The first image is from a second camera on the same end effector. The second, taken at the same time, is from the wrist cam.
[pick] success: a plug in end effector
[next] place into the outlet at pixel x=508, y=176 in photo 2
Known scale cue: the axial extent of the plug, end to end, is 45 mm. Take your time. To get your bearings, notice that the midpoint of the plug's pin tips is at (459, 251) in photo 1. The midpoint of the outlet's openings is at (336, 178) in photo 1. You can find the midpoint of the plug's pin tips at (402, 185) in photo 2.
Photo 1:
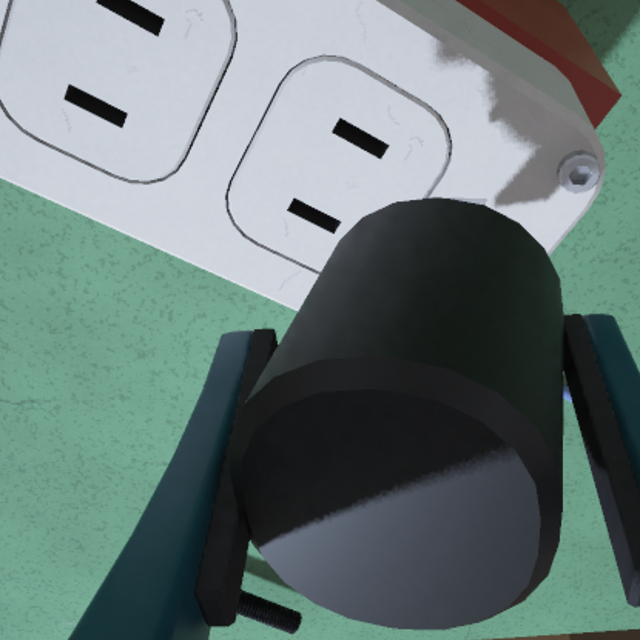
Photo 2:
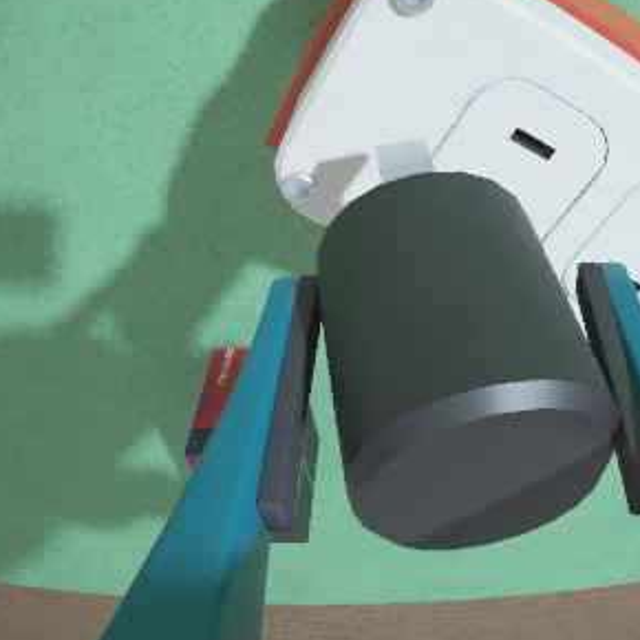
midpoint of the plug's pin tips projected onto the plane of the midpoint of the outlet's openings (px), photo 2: (404, 149)
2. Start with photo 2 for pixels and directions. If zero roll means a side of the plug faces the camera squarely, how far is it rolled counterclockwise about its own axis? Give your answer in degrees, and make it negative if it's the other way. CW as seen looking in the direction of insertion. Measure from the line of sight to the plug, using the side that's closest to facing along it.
-9
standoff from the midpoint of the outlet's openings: 10.3 mm
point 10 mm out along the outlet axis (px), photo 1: (332, 217)
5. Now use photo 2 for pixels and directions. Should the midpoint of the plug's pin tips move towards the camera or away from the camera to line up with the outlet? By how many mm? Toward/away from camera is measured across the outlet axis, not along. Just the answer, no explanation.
away, 5.9 mm
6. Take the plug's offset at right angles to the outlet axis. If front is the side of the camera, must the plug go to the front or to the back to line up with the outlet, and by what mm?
To the back, 5.9 mm.
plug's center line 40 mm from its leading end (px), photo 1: (401, 474)
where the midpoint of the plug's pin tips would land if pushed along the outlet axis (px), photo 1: (454, 209)
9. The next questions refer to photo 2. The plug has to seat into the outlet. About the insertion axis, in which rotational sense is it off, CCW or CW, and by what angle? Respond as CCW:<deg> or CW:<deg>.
CCW:34
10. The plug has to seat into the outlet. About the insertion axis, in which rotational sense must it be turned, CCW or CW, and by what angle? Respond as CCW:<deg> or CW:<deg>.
CW:34
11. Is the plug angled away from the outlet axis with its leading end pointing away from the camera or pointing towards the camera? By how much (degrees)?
towards, 7°
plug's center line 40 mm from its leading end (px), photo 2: (476, 441)
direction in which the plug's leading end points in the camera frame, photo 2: [-0.22, -0.69, 0.69]
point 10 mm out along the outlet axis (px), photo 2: (515, 212)
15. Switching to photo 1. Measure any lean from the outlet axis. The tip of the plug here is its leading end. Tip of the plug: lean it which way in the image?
Left
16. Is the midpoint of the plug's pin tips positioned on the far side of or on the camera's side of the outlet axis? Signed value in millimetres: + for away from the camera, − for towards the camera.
+4.7
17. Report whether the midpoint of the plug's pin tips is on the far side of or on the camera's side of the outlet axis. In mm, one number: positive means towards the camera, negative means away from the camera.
-4.7
